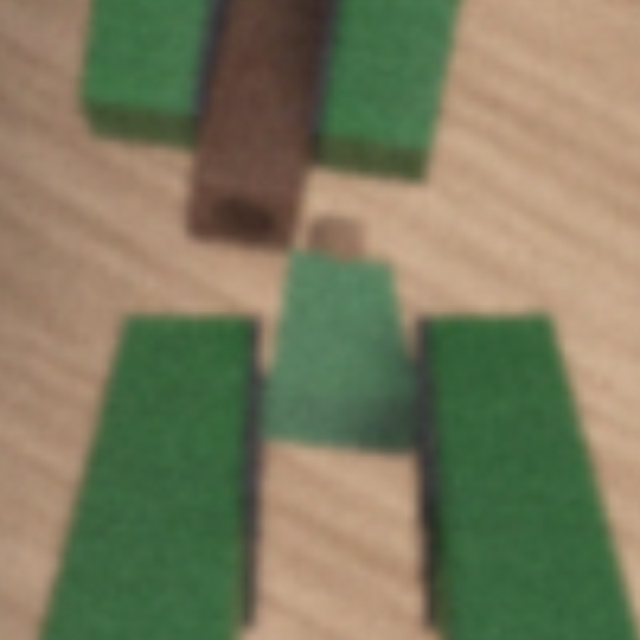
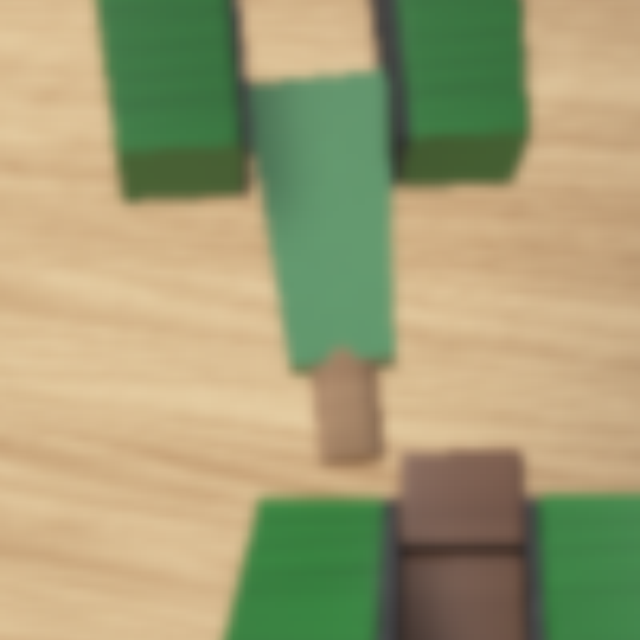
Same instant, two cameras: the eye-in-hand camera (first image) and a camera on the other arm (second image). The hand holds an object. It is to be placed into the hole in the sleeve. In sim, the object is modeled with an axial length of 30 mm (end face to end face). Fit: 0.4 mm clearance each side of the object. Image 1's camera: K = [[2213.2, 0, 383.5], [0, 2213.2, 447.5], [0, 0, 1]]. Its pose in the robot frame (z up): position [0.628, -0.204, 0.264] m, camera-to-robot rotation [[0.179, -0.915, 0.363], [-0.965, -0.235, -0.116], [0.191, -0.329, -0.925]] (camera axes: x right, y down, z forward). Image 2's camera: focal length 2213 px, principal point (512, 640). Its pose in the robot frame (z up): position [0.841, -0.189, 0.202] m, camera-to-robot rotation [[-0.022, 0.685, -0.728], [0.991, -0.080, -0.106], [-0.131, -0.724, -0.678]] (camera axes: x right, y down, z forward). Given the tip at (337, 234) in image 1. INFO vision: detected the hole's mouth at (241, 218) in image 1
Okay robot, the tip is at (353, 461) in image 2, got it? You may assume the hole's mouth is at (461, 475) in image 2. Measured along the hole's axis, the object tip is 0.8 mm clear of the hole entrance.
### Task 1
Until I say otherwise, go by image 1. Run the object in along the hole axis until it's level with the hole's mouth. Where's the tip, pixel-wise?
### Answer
(338, 227)
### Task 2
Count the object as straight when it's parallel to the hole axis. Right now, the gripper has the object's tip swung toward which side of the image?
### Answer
Left
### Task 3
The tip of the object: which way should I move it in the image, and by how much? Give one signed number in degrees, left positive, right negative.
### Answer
-4°
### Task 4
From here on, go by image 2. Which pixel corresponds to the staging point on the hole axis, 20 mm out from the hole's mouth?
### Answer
(459, 267)
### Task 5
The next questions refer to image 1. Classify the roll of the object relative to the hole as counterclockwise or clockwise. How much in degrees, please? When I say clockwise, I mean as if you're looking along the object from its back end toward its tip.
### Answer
Hard to tell from this view: probably between 25° clockwise and 10° counterclockwise. A closer look or another angle would help.
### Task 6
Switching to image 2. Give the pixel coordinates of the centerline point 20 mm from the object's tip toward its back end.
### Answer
(328, 210)
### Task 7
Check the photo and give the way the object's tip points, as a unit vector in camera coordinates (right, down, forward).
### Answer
[0.11, 0.98, -0.16]
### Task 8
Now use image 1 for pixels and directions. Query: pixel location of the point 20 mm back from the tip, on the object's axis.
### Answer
(338, 352)
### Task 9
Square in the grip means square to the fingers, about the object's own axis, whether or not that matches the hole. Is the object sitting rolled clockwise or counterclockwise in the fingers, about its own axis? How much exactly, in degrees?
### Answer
Can't tell exactly from this view: probably between 36° clockwise and 1° clockwise. I'd look again from closer, or from another side.
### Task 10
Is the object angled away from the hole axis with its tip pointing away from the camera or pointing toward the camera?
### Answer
Away
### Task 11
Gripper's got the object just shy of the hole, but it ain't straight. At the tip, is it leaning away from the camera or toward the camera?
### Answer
Away
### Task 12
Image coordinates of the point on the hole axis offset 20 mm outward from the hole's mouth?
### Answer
(201, 401)
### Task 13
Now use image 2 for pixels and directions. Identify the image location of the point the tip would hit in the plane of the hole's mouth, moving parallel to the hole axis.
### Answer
(353, 470)
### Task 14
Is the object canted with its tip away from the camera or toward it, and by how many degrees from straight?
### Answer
Tip away from the camera, 20°
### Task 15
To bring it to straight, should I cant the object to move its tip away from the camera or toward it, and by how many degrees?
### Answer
Tip toward the camera, 20°
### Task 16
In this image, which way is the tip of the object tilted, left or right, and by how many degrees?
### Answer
Right, 6 degrees
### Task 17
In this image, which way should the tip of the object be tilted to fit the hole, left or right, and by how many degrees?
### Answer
Left, 6 degrees
